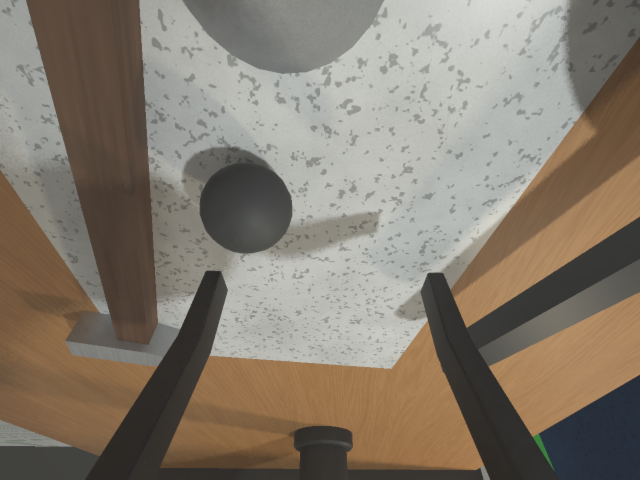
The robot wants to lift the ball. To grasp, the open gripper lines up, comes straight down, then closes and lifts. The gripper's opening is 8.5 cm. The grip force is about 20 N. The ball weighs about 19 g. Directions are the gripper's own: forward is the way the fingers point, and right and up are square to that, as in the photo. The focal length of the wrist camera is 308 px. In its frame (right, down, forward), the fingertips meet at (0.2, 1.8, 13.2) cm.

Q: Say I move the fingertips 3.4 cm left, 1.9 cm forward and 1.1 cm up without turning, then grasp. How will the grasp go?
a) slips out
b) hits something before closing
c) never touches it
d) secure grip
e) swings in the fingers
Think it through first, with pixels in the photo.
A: Open fingertips: (154, 230) and (344, 231)
Their height above the table: 2.4 cm
Way in: clear.
The fingers overlap it by 1.5 cm from their tips.
Width at the pads: 3.7 cm
Once gripped, the pads press on it about 15° from head-on.
Weight: about 19 g
Center of mass: (247, 208), 0.9 cm horizontally from the middle of where it's gripped
The pads can hold that.
Answer: d
